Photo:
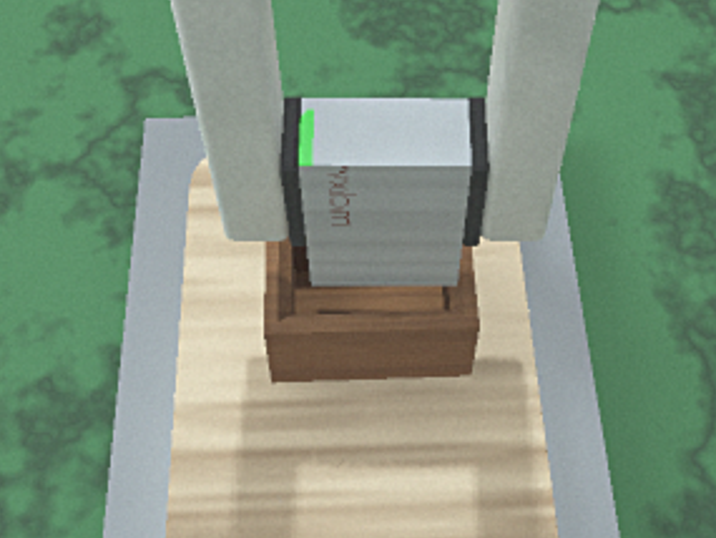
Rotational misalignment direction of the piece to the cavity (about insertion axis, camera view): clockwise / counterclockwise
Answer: clockwise
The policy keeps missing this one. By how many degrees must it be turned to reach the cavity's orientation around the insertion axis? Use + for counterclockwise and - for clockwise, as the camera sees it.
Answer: 3°
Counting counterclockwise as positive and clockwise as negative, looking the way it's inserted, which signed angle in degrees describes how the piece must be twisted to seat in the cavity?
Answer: 3°
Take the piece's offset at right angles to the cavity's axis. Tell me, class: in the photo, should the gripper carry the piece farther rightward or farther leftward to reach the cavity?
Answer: It should carry it farther leftward.
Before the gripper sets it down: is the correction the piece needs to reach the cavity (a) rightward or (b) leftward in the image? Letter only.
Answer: b
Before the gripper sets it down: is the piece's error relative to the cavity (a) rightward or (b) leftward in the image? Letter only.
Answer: a
